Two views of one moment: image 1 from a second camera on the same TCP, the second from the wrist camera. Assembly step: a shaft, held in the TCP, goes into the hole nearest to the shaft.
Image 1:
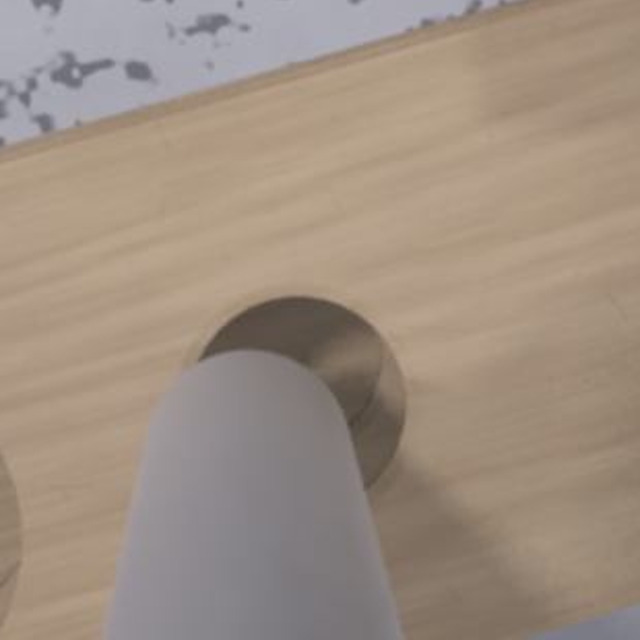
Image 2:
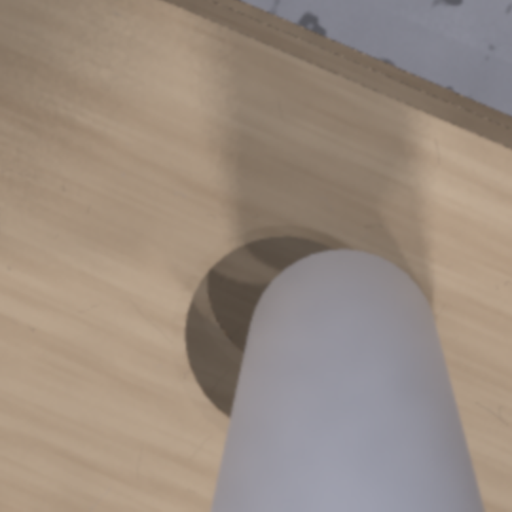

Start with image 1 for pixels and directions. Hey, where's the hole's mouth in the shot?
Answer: (297,407)
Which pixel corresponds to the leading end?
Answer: (248,452)
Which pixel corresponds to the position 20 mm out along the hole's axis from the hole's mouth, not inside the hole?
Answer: (308,459)
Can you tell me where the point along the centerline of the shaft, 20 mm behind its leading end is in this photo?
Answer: (249,513)
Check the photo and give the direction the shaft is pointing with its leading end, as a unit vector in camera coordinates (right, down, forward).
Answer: [0.00, -0.02, 1.00]
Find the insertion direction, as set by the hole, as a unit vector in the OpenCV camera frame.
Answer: [-0.02, 0.00, 1.00]
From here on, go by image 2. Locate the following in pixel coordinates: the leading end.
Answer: (343,343)
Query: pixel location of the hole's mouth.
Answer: (284,338)
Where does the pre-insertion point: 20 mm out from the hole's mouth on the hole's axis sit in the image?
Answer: (274,393)
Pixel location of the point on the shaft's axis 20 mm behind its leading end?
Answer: (344,400)
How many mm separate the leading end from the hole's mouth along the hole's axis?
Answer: 1.9 mm
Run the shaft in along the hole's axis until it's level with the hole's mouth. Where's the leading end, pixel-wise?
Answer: (343,338)
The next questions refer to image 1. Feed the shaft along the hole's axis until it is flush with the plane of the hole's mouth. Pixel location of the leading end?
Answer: (247,447)
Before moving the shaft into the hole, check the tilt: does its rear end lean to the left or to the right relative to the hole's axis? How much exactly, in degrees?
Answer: 1° left
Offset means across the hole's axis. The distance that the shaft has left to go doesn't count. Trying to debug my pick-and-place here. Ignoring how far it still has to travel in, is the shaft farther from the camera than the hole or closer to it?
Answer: Farther
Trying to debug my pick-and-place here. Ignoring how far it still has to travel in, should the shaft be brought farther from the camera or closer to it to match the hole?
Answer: Closer
